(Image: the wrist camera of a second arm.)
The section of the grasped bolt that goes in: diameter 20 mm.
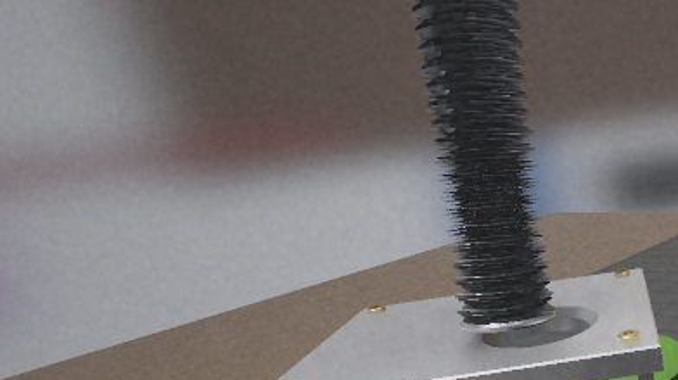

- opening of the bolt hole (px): (540, 325)
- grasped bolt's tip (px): (509, 322)
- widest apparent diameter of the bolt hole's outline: 99 px
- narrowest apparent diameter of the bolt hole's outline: 30 px
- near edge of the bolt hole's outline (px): (545, 340)
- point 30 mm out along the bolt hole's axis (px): (510, 181)
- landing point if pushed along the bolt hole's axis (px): (510, 330)
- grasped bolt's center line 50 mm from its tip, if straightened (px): (449, 64)
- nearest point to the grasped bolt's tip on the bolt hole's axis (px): (539, 317)

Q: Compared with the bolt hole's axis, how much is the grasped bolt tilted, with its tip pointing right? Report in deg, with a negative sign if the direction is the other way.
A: -5

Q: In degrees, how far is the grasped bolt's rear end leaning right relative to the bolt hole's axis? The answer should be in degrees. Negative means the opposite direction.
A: 5

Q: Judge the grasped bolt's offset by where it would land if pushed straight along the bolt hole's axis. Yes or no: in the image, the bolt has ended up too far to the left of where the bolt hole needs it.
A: Yes

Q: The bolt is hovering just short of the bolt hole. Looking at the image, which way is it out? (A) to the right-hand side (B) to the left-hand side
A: B

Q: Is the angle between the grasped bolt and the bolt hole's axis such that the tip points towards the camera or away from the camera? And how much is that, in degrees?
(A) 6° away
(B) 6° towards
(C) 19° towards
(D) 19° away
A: B

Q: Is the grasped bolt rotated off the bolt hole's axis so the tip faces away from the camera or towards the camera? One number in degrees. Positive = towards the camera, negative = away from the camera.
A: 6
